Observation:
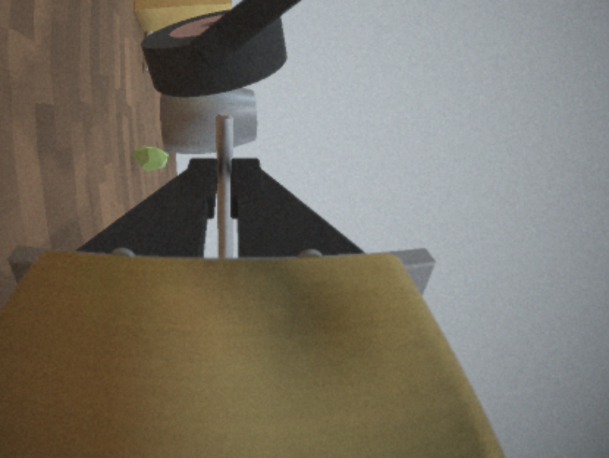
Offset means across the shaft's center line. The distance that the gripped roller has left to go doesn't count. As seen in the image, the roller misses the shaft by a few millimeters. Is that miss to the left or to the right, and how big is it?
To the left, 1.5 mm
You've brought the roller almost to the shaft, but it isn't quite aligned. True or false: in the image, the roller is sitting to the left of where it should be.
True
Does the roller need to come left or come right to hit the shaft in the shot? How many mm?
Right, 1.5 mm
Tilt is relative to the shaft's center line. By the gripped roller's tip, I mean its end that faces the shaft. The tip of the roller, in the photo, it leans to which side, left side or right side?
right
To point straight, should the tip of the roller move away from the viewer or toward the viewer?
toward
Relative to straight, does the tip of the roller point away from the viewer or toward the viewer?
away
